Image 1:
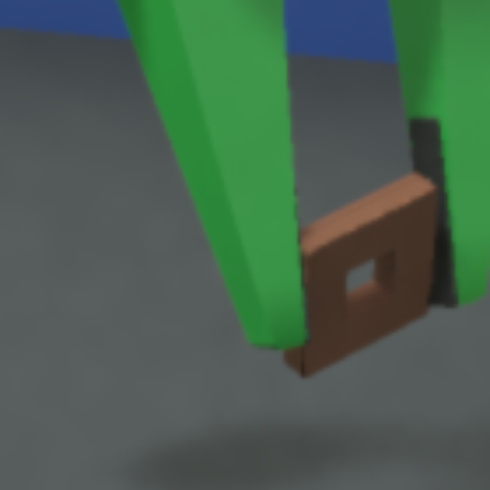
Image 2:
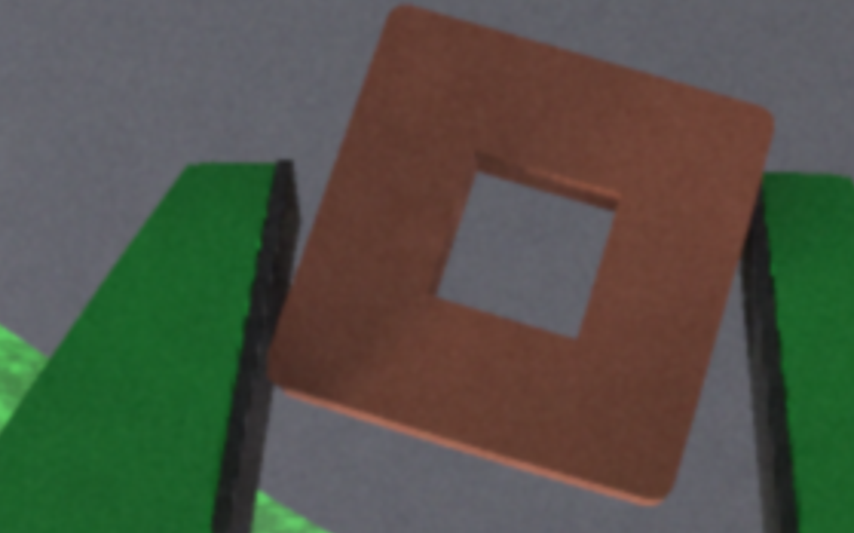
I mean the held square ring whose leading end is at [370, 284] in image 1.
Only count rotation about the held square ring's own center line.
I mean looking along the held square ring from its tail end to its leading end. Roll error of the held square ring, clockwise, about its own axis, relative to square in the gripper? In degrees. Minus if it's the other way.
+16
